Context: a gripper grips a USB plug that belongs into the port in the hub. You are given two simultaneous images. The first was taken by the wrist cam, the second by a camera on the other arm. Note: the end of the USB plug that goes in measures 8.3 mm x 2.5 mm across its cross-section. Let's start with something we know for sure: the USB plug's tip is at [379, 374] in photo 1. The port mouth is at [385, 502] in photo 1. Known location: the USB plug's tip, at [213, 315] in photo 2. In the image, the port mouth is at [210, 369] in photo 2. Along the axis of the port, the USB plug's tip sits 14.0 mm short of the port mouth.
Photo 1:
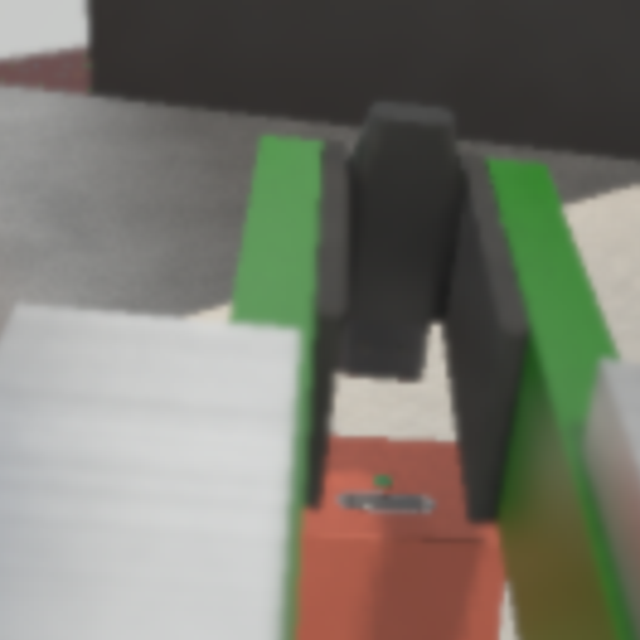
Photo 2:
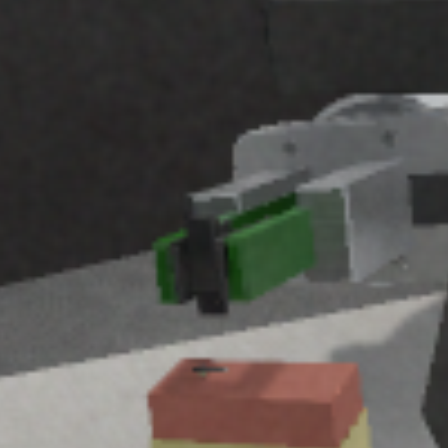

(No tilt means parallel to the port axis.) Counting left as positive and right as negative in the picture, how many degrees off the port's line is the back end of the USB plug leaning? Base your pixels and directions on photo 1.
-3°
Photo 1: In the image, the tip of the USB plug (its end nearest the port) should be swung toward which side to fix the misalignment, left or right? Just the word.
right
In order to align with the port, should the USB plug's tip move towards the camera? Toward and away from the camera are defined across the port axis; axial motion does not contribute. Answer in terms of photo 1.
No
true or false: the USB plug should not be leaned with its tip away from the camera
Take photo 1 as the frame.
true
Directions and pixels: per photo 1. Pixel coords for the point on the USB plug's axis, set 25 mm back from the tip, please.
[412, 115]
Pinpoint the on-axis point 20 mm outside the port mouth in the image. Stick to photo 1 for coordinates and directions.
[401, 304]
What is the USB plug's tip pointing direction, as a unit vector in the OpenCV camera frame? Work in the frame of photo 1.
[-0.11, 0.92, 0.38]
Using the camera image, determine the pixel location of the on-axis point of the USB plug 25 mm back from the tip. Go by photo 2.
[202, 218]
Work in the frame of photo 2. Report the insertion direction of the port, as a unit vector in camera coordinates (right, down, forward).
[0.15, 0.94, 0.32]
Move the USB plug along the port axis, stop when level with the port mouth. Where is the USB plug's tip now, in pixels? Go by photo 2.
[220, 365]
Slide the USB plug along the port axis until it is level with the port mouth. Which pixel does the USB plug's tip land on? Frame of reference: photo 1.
[368, 515]
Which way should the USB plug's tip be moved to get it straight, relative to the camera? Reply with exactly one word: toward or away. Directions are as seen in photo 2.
away
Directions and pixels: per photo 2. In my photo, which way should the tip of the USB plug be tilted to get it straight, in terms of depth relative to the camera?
Away from the camera
